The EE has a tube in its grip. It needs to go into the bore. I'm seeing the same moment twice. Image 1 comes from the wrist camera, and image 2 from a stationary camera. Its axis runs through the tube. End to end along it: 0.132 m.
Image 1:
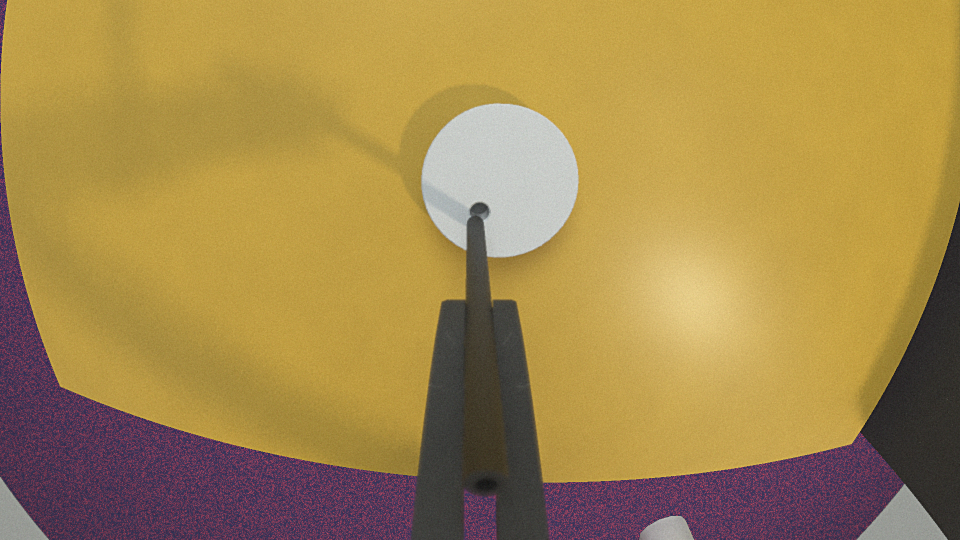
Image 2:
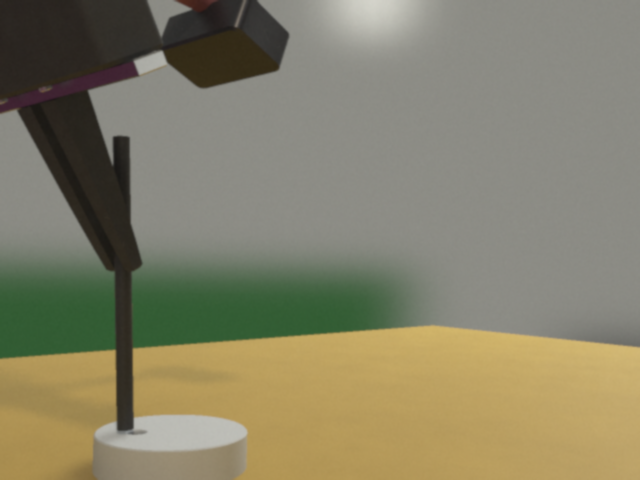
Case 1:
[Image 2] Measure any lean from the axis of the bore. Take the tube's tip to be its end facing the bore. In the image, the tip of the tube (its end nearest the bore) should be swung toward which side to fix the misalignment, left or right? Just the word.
left

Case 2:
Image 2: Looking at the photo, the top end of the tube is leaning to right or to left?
left

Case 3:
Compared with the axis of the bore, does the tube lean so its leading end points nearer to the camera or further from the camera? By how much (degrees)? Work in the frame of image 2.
further, 0.7°

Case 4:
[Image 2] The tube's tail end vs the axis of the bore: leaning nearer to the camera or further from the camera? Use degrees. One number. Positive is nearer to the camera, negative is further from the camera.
0.7

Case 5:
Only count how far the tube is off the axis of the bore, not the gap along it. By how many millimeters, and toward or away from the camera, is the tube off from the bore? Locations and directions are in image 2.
1 mm toward the camera.

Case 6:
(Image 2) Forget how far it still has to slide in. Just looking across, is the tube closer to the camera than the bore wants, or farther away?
closer

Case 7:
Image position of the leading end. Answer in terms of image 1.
(475, 223)

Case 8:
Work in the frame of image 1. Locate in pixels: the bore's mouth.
(479, 212)

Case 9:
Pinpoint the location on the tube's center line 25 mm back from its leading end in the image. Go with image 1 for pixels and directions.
(476, 245)

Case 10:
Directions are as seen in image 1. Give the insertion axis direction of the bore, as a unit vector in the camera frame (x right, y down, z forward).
[-0.04, -0.39, 0.92]

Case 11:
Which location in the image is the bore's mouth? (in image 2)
(136, 432)

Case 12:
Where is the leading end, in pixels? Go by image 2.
(125, 428)

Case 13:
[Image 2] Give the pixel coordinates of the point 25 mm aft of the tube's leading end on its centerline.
(124, 373)

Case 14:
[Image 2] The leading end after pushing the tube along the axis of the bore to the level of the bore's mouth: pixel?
(125, 433)

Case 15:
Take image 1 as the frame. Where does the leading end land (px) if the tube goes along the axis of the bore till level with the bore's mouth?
(475, 222)
